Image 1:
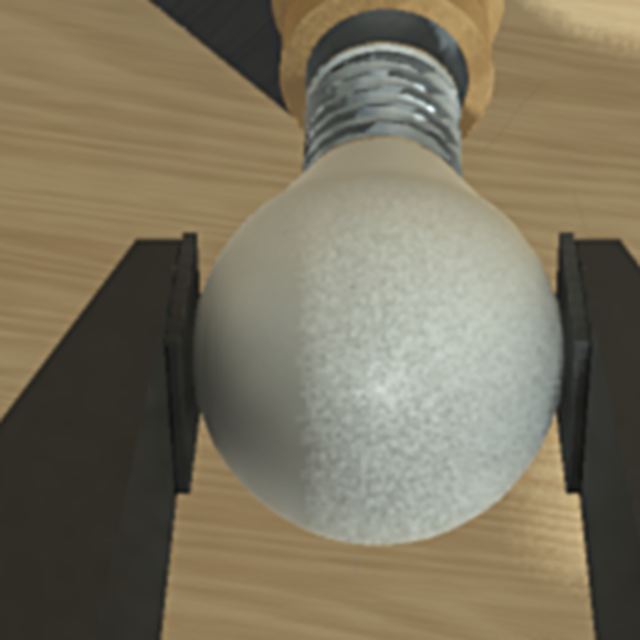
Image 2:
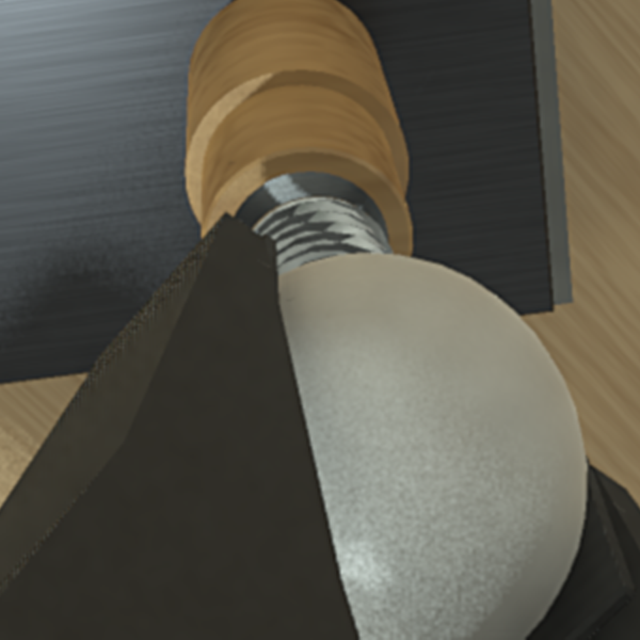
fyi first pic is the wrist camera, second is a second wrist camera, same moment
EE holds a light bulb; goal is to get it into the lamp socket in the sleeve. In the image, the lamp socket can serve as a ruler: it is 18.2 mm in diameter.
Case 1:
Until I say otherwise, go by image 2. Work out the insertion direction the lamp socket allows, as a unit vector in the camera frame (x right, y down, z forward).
[-0.03, -0.30, 0.95]

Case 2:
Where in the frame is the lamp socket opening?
(307, 245)

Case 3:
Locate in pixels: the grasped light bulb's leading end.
(313, 264)

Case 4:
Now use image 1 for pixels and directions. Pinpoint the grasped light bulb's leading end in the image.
(383, 100)

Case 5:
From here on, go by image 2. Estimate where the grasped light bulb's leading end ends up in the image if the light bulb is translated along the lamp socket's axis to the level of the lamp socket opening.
(310, 246)

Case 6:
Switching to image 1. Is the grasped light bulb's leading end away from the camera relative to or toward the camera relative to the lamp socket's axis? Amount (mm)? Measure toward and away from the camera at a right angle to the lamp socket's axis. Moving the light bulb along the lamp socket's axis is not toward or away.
away, 0.2 mm

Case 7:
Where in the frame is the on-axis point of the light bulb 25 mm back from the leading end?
(380, 257)

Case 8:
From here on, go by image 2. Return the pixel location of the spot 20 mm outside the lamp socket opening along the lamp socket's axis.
(321, 346)

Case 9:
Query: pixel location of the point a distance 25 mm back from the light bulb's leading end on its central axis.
(350, 384)

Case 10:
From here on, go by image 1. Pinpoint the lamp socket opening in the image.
(386, 79)

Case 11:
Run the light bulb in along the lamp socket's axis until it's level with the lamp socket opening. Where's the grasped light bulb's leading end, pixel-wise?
(383, 80)

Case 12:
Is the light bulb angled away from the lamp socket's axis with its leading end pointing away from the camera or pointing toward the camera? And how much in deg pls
toward, 5 deg

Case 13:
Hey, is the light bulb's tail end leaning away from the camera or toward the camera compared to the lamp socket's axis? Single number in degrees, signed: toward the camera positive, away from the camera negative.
-5

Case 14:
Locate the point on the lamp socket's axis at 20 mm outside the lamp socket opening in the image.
(385, 184)

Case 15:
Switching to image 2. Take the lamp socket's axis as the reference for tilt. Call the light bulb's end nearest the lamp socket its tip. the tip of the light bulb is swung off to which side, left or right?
left
